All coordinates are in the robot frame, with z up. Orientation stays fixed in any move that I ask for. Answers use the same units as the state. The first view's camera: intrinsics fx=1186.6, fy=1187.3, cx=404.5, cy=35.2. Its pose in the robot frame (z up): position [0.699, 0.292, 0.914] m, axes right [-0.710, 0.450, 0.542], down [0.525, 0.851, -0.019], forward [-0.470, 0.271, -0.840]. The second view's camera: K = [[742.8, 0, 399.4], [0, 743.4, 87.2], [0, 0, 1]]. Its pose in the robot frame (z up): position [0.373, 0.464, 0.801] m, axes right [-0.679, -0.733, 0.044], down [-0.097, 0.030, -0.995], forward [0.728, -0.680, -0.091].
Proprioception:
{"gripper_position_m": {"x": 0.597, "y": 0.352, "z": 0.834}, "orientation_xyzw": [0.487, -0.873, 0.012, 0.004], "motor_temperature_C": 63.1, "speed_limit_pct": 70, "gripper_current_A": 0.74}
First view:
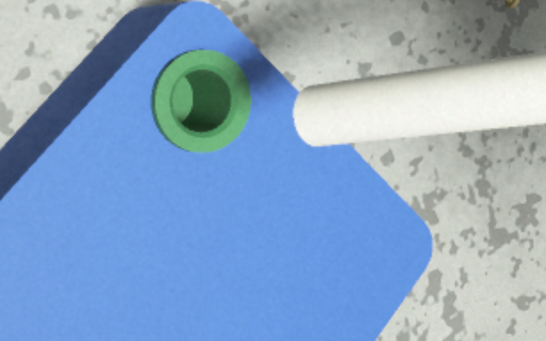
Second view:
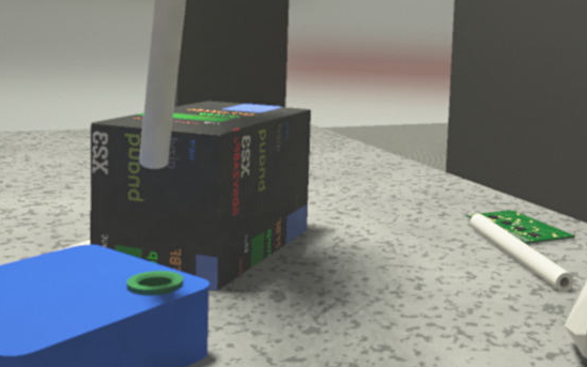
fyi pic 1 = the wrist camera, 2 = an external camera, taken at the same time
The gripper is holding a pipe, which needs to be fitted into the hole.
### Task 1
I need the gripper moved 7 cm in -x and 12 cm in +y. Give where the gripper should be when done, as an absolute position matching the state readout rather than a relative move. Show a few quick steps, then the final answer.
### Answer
Now at {"x": 0.597, "y": 0.352, "z": 0.834}
Move by {"x": -0.070, "y": 0.120, "z": 0.000}
x: 0.597 - 0.070 = 0.527
y: 0.352 + 0.120 = 0.472
z: 0.834 + 0.000 = 0.834
So: {"x": 0.527, "y": 0.472, "z": 0.834}

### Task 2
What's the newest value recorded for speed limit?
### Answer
70%
